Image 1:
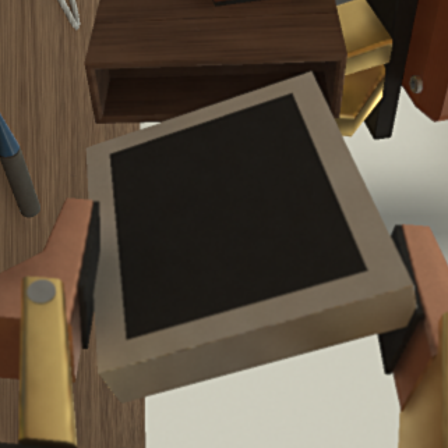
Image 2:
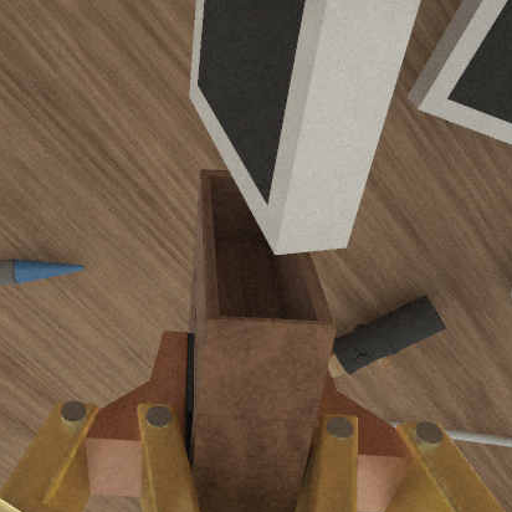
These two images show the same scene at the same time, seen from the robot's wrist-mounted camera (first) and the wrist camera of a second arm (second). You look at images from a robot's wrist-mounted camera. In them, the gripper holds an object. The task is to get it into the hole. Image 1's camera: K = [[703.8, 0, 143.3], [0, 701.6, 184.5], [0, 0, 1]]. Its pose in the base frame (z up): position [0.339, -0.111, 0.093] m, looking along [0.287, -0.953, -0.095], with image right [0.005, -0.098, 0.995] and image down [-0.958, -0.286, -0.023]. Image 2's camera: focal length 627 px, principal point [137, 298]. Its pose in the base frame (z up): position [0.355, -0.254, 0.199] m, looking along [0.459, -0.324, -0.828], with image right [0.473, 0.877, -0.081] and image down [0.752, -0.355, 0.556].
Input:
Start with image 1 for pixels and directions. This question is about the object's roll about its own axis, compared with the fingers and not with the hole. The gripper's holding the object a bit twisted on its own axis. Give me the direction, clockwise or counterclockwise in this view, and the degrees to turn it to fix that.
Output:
Clockwise, 22°
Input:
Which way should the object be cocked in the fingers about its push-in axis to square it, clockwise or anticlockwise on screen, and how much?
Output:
clockwise, 22°
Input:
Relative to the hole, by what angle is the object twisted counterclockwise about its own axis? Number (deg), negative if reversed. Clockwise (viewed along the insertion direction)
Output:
14
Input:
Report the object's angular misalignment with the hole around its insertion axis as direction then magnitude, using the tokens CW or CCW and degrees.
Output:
CCW 14
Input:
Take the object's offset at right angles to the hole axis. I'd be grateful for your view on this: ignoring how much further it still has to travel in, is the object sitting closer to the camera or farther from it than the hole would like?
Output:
farther
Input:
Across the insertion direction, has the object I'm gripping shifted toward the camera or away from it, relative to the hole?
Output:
It has shifted away from the camera.
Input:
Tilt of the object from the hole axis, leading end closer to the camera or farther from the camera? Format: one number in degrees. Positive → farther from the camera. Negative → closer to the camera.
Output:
1
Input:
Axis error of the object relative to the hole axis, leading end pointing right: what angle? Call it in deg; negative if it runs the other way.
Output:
-10
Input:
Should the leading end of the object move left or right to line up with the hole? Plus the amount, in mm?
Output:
3 mm right
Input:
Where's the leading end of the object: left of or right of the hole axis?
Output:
Left
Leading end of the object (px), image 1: [202, 128]
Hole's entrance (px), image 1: [214, 92]
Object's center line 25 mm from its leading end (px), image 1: [221, 203]
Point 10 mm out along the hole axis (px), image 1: [213, 118]
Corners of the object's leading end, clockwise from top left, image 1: [86, 147], [311, 71], [319, 108], [103, 179]
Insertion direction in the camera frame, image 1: [0.08, -0.70, 0.71]
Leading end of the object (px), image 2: [254, 160]
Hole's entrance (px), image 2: [253, 229]
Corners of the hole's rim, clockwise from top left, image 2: [209, 172], [274, 174], [319, 318], [220, 312]
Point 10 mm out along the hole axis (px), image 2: [259, 178]
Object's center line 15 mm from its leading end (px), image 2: [267, 77]
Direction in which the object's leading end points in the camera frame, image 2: [-0.01, 0.74, 0.67]
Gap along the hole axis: 12 mm
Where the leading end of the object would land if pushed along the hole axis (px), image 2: [246, 223]
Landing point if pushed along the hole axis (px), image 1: [203, 95]
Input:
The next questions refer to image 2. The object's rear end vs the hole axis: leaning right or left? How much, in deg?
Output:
2 degrees right
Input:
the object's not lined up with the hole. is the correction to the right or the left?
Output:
to the right
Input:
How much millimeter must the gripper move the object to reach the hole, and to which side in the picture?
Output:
1 mm to the right
